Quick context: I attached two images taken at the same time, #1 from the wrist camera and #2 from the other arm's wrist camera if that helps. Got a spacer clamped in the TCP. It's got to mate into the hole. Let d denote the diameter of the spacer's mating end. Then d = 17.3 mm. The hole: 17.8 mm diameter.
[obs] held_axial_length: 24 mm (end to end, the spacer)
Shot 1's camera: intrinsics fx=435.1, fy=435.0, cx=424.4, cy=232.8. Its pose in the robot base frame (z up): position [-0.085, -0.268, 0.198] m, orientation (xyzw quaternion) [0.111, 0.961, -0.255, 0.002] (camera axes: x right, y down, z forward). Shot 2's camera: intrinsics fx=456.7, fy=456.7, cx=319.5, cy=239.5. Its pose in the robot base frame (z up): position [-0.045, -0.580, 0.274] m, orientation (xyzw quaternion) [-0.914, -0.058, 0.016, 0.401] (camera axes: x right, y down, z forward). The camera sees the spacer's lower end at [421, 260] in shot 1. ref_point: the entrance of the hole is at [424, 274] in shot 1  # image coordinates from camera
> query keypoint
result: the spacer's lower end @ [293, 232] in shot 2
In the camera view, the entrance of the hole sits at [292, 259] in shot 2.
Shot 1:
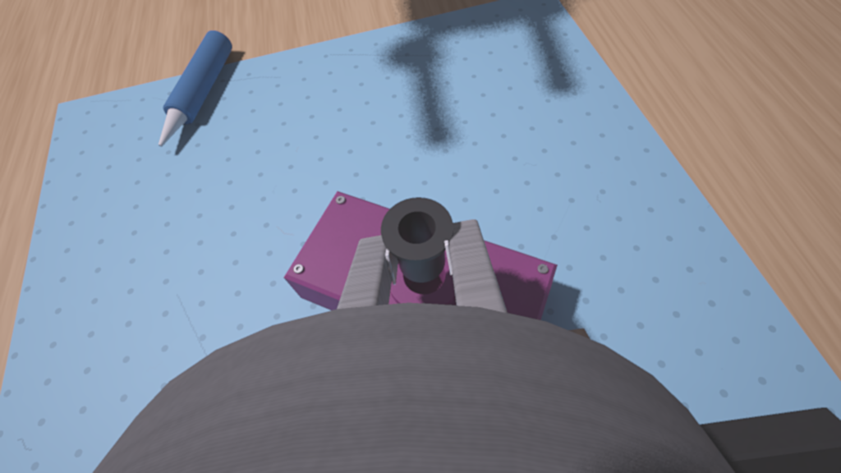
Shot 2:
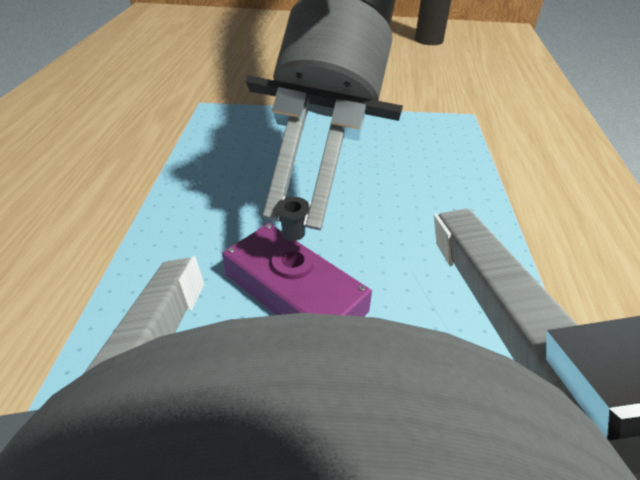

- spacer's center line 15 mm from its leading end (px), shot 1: [418, 241]
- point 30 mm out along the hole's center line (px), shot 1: [418, 240]
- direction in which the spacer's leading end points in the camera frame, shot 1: [0.06, 0.50, 0.87]
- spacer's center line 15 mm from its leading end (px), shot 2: [293, 216]
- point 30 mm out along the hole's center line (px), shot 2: [291, 229]
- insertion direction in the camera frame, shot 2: [-0.02, 0.74, 0.68]
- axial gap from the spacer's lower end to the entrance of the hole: 22.4 mm
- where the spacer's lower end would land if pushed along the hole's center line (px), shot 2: [294, 255]
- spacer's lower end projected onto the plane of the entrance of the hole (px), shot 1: [425, 284]
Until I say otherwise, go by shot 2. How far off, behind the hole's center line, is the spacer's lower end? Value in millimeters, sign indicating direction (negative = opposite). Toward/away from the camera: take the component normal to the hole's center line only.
4.3
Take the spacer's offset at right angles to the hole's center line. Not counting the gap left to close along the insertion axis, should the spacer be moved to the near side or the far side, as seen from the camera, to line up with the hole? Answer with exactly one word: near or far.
near
